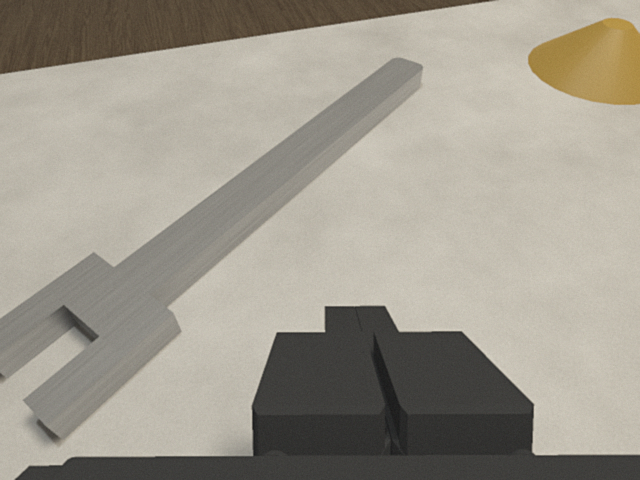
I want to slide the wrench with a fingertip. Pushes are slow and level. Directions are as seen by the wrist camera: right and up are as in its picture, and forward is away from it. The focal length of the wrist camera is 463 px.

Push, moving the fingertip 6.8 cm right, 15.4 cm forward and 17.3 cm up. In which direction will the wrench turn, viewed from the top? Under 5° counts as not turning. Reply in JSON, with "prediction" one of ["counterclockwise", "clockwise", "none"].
{"prediction": "none"}
